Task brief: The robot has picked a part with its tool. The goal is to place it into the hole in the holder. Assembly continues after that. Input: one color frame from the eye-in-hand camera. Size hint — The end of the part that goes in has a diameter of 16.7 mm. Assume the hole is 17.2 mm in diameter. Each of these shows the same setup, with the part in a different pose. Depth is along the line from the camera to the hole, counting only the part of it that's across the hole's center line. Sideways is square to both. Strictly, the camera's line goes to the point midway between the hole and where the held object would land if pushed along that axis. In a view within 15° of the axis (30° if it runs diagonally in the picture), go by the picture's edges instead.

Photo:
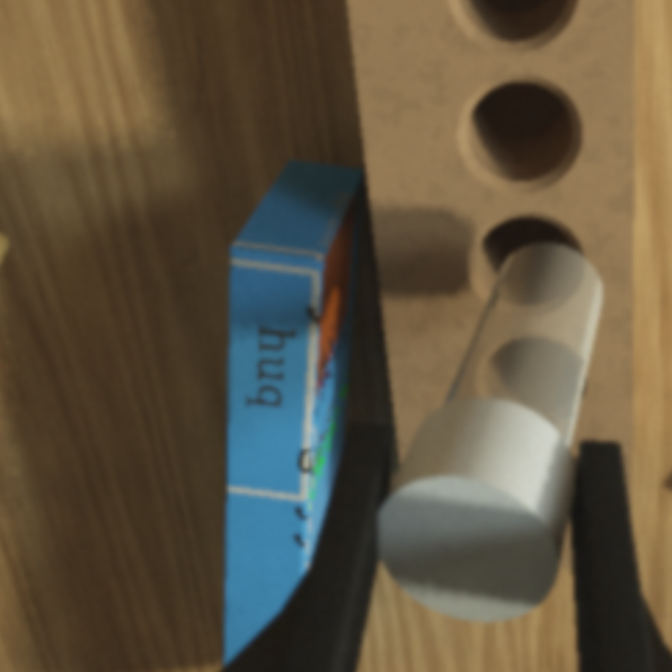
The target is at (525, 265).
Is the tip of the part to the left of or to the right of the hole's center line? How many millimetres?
Right, 4.0 mm
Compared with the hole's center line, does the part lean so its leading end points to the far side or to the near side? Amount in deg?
Near side, 2°
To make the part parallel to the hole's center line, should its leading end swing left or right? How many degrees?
Left, 10°
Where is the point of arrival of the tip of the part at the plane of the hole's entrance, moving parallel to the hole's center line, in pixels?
(549, 254)
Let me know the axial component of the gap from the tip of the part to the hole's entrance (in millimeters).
12.4 mm

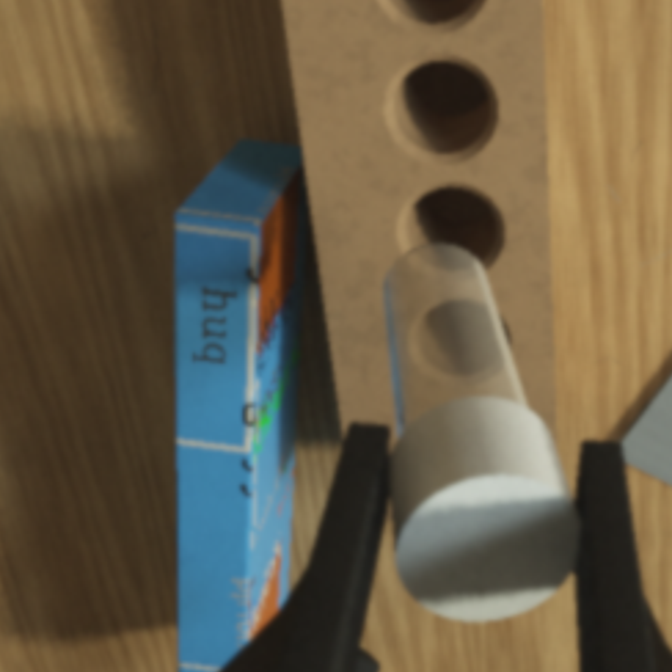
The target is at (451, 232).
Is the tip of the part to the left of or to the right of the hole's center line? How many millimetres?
Left, 1.0 mm
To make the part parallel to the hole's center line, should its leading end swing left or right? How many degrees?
Right, 11°
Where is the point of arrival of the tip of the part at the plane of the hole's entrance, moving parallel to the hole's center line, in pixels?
(447, 222)
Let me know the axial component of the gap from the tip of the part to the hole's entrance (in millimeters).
26.8 mm

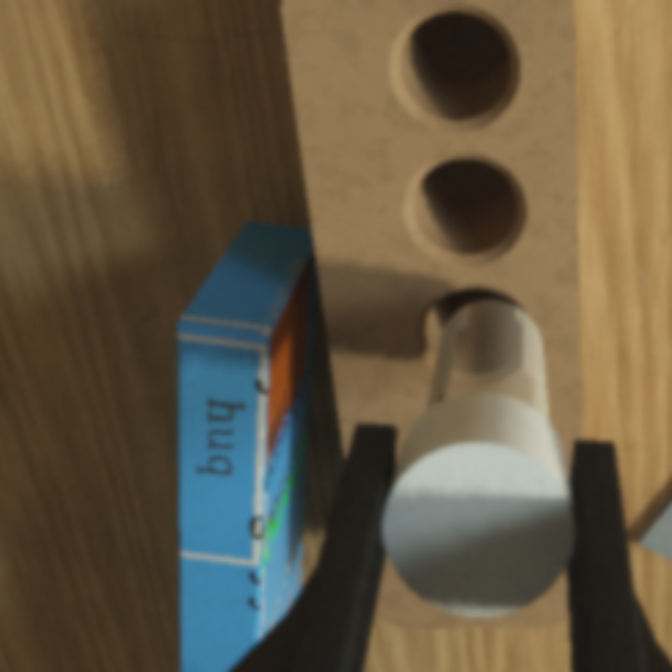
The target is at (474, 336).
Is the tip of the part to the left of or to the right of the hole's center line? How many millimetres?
Right, 3.0 mm
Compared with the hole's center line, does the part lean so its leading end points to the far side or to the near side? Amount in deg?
Far side, 11°
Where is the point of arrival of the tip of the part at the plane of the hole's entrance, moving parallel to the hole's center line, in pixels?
(492, 321)
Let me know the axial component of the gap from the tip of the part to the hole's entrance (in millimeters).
8.6 mm

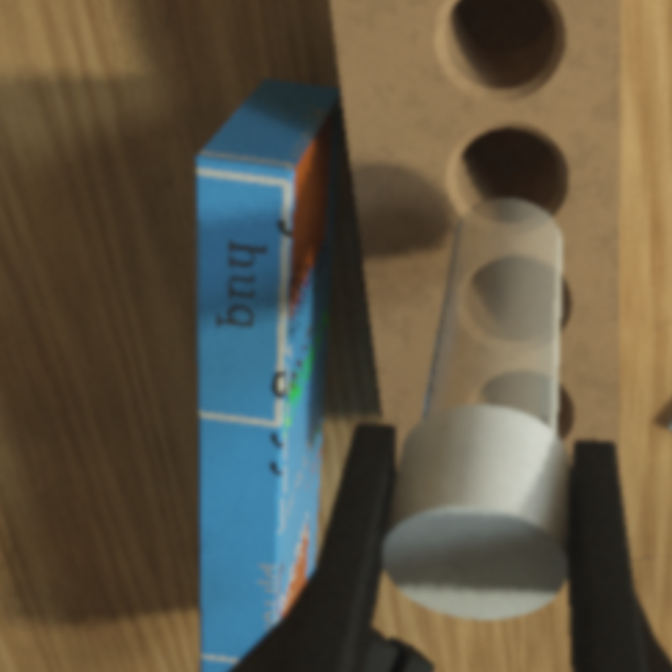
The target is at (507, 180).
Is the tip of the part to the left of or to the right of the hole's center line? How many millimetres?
Right, 0.6 mm
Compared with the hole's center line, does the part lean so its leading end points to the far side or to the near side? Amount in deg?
Near side, 11°
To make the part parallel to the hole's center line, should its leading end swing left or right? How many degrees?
Left, 2°
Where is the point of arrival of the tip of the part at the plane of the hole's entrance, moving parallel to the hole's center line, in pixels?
(509, 207)
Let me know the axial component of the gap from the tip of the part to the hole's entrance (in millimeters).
12.1 mm

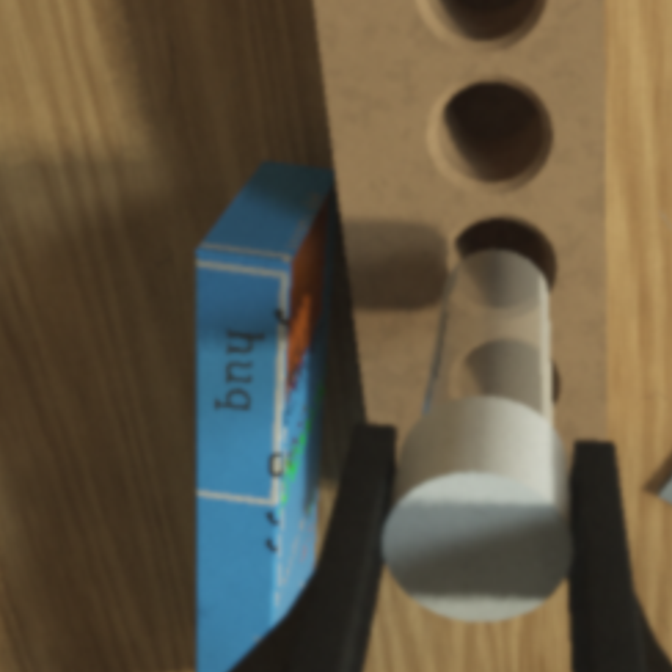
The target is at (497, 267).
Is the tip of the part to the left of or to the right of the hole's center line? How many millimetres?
0.0 mm
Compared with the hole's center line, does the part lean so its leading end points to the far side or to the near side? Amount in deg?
0°
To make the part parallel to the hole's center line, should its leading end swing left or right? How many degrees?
0°
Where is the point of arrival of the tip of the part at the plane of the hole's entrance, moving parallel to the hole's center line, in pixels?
(497, 267)
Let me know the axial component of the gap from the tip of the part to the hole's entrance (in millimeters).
9.8 mm

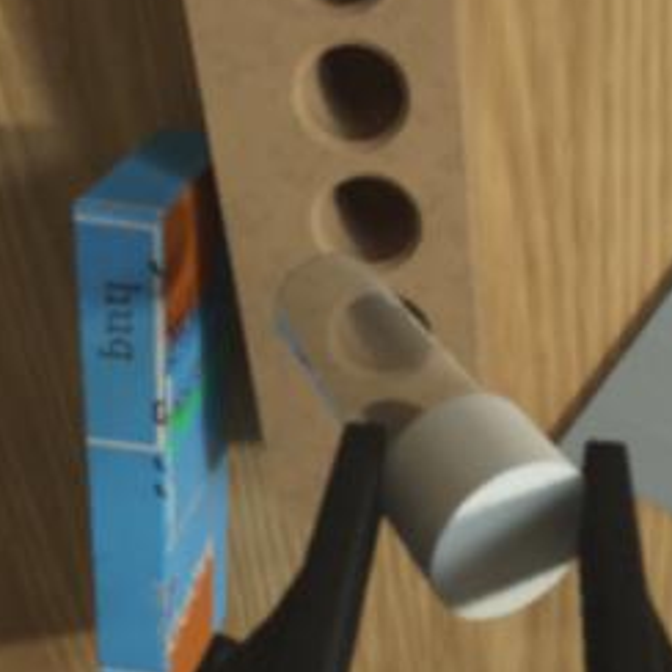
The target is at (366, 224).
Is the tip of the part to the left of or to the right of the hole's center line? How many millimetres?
Left, 1.7 mm
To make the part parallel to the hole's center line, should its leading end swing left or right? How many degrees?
Right, 29°
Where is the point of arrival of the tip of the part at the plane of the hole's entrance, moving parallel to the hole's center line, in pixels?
(353, 230)
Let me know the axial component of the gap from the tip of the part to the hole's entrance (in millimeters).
26.8 mm

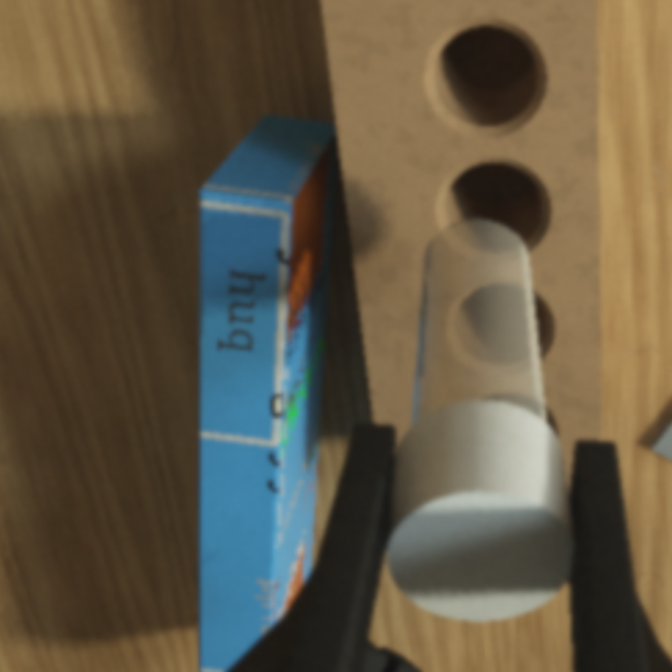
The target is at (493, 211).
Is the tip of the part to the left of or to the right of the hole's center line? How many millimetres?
Left, 2.0 mm
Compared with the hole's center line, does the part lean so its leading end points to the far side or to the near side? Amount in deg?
Near side, 7°
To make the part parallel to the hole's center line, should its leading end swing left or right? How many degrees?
Right, 4°
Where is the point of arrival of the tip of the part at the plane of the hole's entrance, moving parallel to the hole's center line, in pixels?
(481, 217)
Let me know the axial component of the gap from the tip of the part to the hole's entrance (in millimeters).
17.9 mm

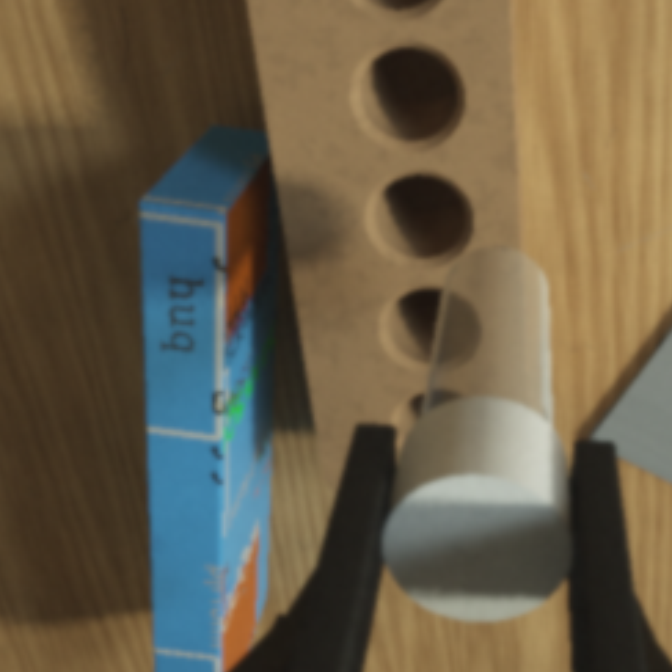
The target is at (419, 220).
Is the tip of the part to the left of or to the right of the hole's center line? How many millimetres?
Right, 14.8 mm
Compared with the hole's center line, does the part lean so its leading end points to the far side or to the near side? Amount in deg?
0°
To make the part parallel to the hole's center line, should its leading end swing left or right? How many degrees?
0°
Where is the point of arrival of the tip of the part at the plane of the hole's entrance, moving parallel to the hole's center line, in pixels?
(500, 224)
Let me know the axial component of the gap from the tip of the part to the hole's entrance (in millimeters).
25.7 mm
